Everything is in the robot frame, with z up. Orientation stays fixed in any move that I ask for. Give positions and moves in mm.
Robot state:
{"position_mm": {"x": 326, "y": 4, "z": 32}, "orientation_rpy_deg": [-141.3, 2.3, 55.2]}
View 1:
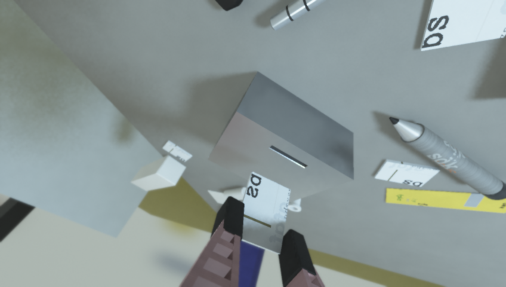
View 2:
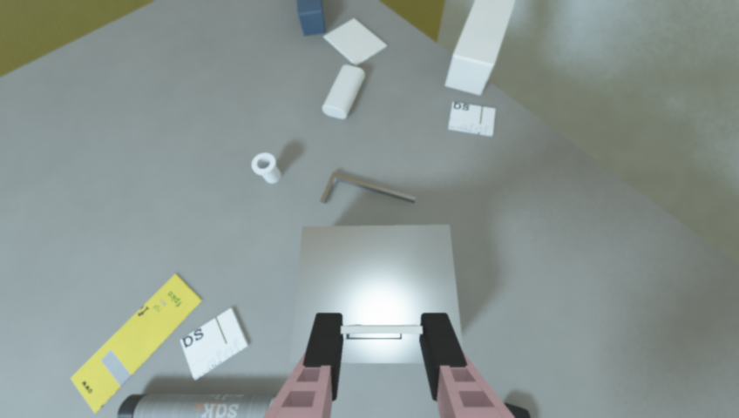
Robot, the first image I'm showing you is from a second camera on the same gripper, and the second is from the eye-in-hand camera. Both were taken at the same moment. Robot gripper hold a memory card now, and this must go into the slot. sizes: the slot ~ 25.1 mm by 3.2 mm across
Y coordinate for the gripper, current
4 mm
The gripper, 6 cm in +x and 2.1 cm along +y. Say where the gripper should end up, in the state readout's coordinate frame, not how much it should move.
{"x": 386, "y": 25, "z": 32}
